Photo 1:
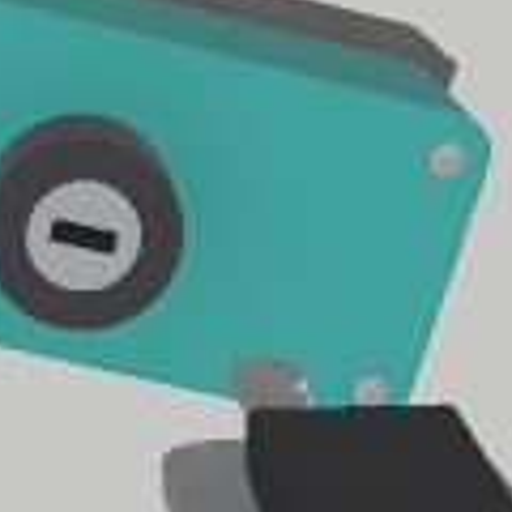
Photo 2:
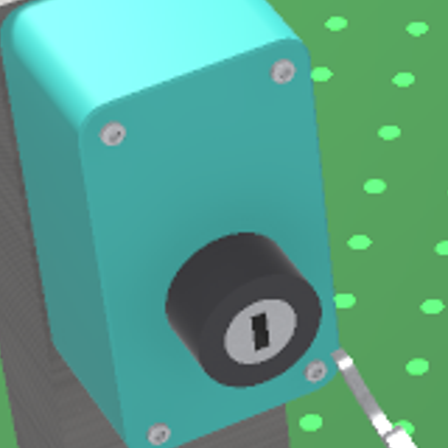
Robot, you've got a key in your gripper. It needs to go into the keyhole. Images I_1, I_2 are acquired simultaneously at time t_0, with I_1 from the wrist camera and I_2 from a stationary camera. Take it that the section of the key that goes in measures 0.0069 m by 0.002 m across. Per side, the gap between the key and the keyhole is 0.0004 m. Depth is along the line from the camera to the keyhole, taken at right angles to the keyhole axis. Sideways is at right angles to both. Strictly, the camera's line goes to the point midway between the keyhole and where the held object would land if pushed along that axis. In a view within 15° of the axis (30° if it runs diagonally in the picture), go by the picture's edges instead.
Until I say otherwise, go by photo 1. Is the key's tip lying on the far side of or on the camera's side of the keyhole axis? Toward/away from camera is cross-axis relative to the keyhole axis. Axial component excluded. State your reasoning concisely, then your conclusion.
Photo 1: tip at (259,366), keyhole at (83,236)
Photo 2: tip at (338,354), keyhole at (260,331)
Let g be the gap along the axis, d the offset away from photo 1's camera, and s the offset to the right in photo 1
s ≈ 14.6 mm
In photo 1 it looks 15.0 mm out along the axis: 0.29 g + 0.95 d - 0.12 s = 15.0
In photo 2 it looks 10.3 mm out along the axis: 0.72 g - 0.07 d - 0.69 s = 10.3
Solving: g = 29.1 mm, d = 8.7 mm
So: Far side
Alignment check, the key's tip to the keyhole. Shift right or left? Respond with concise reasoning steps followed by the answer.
Tip at (259,366), keyhole at (83,236)
Gap along the axis ≈ 29.2 mm
Pushed straight in, it lands at (227,276)
Its miss has a component of 129.8 px right
Scale that way ≈ 8.9 px/mm
Offset = 129.8 / 8.9 = 14.6 mm
So: Left
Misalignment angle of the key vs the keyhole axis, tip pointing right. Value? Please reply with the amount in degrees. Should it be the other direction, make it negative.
-3
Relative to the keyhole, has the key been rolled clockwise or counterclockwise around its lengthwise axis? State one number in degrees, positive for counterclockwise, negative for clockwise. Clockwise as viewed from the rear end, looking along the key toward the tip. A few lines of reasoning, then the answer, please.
Across its tip, its midline runs from (249,366) to (270,365)
Matched to the keyhole, that would run from (249,363) to (269,368)
So it's rolled about 15° counterclockwise
So: 15
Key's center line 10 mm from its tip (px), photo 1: (275,393)
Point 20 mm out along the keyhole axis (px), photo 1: (91,291)
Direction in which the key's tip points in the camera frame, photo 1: [-0.02, -0.27, 0.96]
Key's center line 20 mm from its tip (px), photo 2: (387,433)
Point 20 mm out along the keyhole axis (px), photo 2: (316,401)
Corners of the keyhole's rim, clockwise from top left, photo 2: (250,316), (265,311), (269,345), (255,351)
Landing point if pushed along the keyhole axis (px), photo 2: (254,251)
